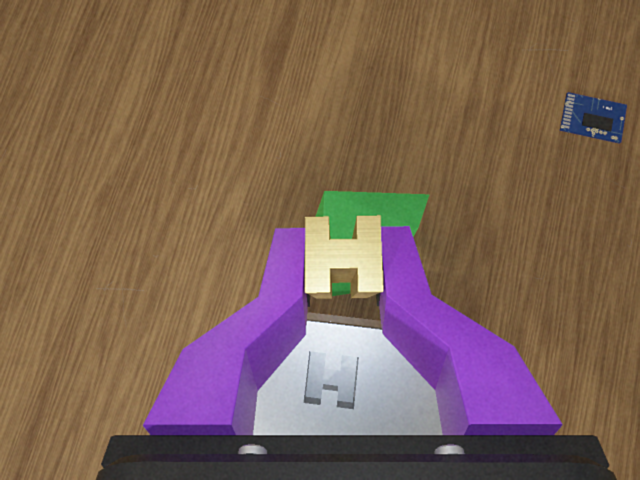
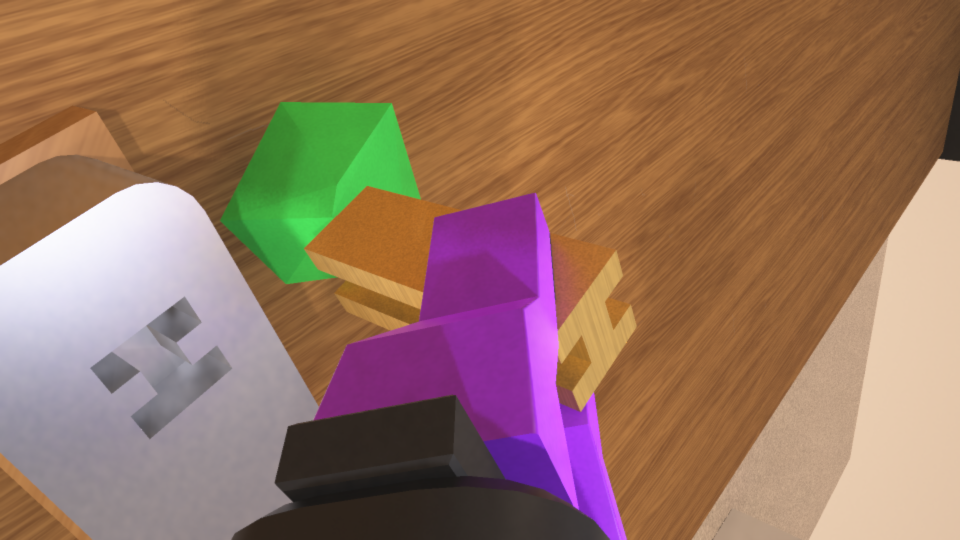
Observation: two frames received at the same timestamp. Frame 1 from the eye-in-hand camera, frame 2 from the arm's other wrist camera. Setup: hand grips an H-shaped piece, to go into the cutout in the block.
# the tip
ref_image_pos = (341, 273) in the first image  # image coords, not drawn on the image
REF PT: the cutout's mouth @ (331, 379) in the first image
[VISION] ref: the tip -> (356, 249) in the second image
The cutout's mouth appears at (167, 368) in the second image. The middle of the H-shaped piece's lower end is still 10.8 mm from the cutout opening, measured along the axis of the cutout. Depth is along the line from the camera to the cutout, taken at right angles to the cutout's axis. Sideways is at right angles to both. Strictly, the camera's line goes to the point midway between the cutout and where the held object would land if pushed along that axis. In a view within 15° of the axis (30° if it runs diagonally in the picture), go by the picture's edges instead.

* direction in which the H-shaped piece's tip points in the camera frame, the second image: [-0.76, -0.24, 0.61]
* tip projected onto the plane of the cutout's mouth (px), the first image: (340, 275)
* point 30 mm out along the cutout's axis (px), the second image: (258, 428)
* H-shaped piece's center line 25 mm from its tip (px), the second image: (444, 279)
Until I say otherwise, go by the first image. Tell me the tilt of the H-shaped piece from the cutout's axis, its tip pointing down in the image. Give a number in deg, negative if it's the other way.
0
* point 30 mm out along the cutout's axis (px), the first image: (330, 394)
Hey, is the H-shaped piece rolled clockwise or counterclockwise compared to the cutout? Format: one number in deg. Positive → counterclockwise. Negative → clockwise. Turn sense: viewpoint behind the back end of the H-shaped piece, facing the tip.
7
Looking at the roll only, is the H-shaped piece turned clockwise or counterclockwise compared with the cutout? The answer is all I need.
counterclockwise
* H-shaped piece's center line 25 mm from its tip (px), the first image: (341, 266)
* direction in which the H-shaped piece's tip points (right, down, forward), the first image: [0.04, 0.16, 0.99]
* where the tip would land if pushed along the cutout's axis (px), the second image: (324, 238)
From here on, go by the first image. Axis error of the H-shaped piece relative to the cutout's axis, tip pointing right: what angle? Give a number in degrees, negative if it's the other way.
0
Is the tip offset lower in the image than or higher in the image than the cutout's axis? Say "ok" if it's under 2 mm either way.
higher
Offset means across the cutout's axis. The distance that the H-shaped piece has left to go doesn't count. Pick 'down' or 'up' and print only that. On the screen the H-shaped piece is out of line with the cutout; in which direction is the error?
up
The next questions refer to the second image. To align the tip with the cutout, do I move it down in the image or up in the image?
down
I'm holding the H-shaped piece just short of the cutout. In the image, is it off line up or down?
up
